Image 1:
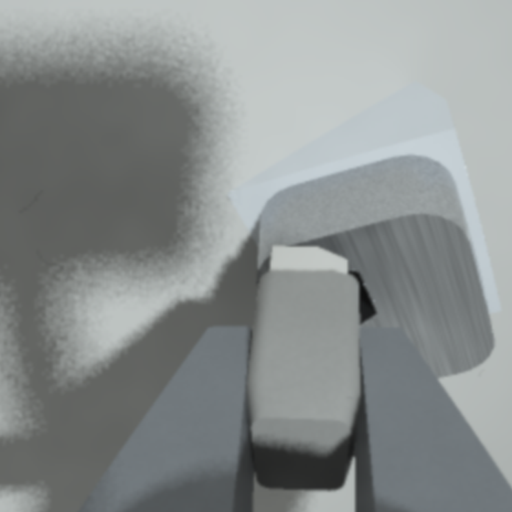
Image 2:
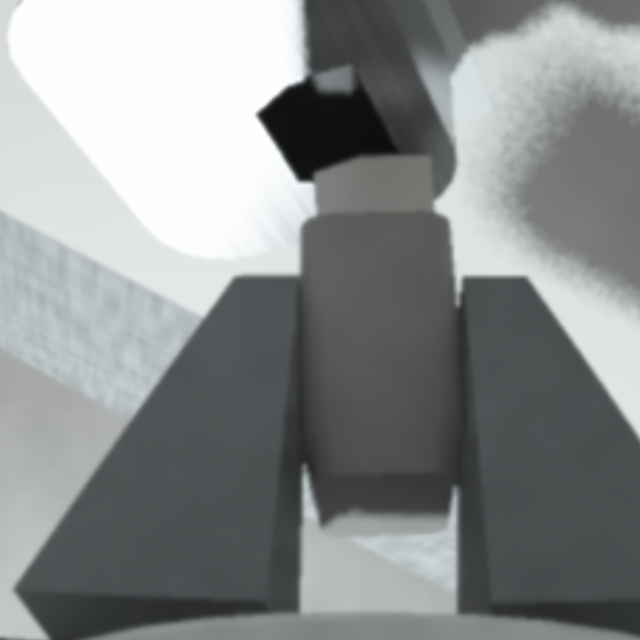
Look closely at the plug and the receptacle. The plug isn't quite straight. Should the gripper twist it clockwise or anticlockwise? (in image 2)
anticlockwise
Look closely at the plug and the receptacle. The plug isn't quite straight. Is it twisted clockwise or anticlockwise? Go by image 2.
clockwise
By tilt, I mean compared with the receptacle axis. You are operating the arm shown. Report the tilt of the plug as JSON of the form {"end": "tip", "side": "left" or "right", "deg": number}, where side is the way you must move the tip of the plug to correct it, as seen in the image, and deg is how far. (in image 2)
{"end": "tip", "side": "right", "deg": 2}
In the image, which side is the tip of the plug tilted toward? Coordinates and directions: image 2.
Left
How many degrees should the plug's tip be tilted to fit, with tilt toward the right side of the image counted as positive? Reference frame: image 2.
2°
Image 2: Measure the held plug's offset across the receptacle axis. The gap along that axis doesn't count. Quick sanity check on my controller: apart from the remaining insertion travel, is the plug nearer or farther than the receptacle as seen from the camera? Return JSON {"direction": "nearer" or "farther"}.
{"direction": "farther"}
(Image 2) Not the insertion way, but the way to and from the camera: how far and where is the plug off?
8 mm too far from the camera
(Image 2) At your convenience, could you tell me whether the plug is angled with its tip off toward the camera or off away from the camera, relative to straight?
Toward
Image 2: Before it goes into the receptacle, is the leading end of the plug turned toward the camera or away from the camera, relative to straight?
toward
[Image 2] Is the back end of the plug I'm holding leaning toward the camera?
No.
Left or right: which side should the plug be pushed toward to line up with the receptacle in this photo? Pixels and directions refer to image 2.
left
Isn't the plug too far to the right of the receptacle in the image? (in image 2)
Yes
